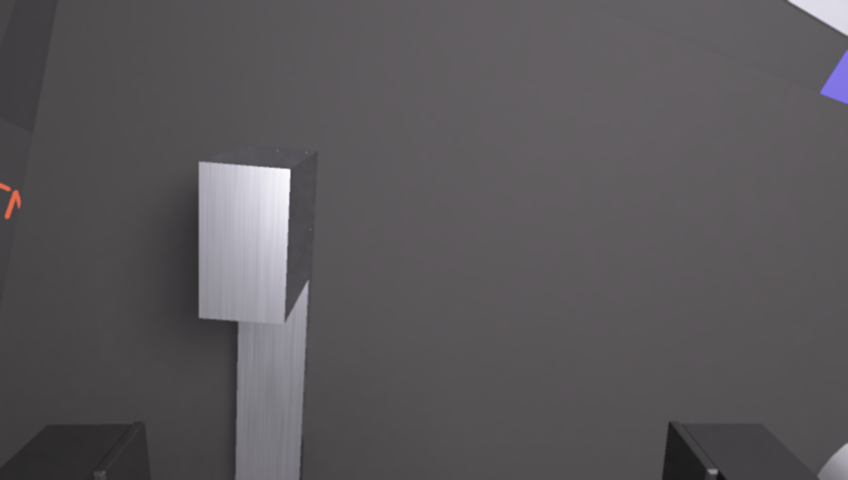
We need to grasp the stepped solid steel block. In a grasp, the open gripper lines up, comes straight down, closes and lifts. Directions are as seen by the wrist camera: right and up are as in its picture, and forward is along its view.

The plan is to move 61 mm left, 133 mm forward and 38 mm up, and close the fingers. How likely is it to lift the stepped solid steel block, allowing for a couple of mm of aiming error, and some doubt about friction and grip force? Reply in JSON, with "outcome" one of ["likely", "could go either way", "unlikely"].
{"outcome": "likely"}
